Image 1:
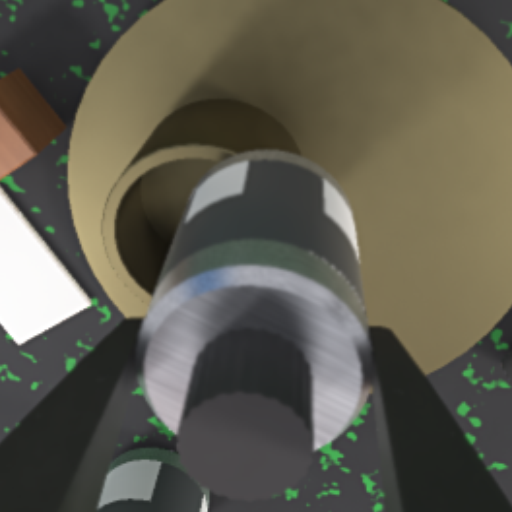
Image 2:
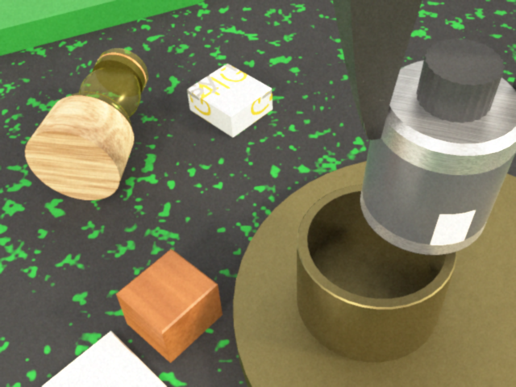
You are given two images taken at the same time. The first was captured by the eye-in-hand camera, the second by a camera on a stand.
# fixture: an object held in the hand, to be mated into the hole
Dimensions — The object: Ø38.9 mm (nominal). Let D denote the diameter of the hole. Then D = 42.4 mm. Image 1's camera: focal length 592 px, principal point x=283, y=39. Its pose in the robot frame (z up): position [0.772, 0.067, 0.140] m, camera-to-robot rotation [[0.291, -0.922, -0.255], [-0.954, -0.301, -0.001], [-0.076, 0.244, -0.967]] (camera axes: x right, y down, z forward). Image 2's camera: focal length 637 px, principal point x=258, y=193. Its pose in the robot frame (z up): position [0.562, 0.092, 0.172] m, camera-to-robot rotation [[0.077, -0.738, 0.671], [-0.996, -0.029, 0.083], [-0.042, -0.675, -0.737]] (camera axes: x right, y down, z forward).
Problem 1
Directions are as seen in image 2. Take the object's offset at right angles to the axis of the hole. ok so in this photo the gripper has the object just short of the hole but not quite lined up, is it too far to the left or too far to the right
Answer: too far to the right
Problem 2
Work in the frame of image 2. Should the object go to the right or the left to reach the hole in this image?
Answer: The left
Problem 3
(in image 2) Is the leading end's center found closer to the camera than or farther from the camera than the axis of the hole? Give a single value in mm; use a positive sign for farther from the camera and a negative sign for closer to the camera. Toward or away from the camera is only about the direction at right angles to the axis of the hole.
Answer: +14.1
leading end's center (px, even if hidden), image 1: x=269, y=222
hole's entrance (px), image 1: x=199, y=238
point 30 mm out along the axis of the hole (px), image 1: x=166, y=327
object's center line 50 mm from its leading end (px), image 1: x=249, y=407
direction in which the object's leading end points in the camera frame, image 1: [0.04, -0.26, 0.97]
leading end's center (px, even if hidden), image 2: x=421, y=208
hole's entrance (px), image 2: x=375, y=240
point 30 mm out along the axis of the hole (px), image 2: x=386, y=172
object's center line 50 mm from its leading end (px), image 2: x=458, y=82
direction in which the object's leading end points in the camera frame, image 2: [0.00, 0.67, 0.74]
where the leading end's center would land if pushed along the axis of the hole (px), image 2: x=420, y=214
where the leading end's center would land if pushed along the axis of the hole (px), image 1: x=270, y=216
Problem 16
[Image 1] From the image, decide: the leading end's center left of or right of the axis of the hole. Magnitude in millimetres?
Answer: right, 14.8 mm
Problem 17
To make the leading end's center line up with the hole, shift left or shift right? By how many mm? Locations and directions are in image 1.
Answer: left, 14.8 mm
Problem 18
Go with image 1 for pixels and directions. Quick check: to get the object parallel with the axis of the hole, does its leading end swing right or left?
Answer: right
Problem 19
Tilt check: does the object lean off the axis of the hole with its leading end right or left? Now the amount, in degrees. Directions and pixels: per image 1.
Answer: left, 2 degrees
